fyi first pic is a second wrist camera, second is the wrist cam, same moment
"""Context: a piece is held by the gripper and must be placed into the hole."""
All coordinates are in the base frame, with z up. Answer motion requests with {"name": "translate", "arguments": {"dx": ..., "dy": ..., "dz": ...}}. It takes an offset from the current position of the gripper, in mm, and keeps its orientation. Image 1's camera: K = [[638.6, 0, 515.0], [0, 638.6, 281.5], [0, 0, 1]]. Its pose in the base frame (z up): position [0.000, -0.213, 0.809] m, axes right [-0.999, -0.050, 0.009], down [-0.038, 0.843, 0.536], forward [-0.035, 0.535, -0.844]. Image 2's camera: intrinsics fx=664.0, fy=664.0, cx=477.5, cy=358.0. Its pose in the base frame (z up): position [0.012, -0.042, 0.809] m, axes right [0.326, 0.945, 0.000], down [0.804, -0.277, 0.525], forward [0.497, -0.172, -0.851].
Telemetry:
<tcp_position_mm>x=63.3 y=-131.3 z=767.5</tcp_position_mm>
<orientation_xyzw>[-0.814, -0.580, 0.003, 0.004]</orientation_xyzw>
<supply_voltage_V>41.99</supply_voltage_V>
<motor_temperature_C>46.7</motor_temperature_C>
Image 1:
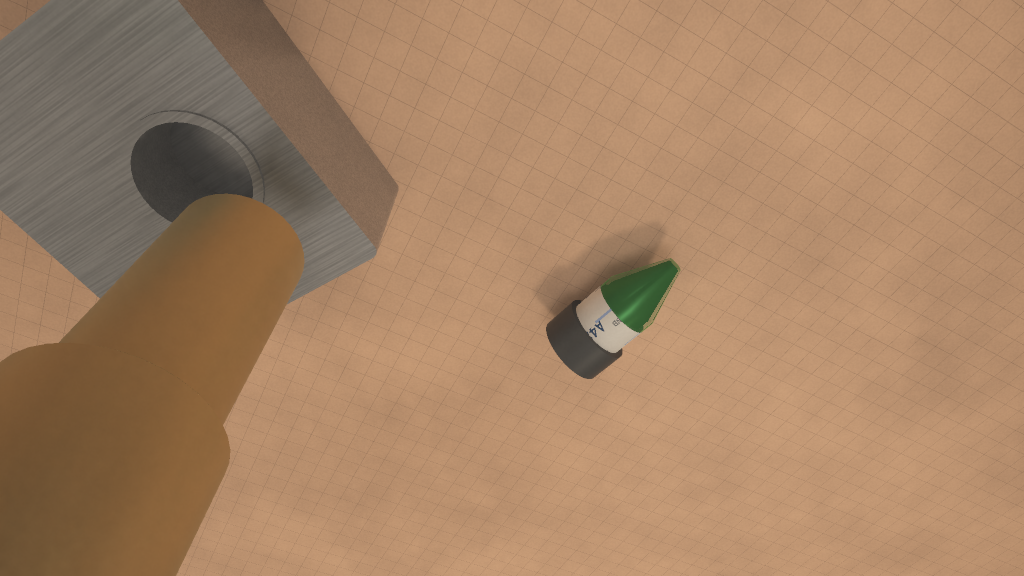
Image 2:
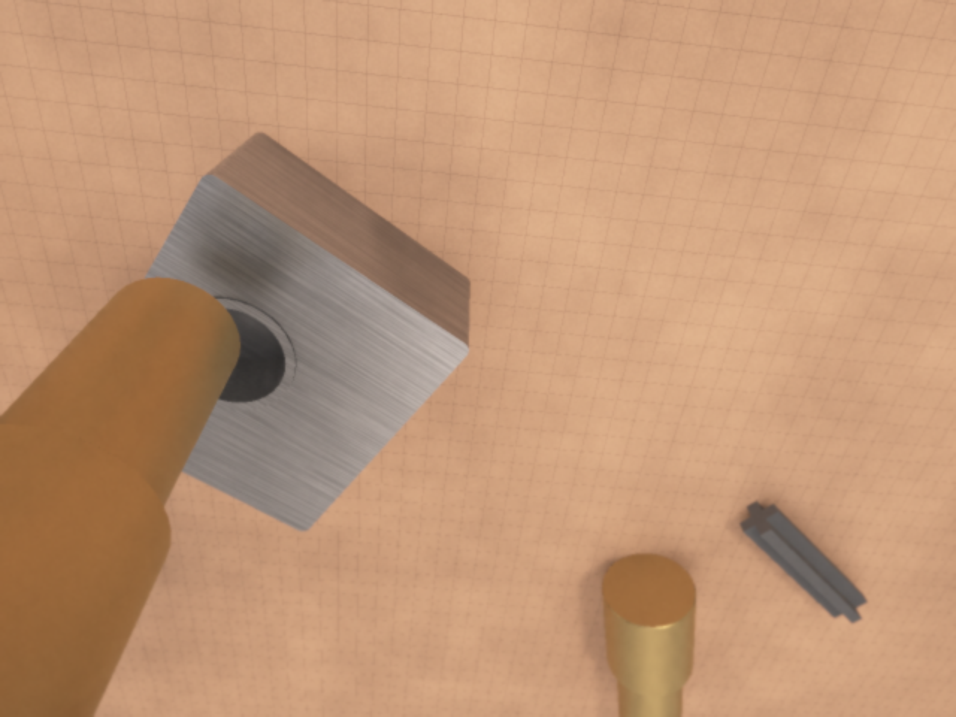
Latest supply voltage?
41.99 V
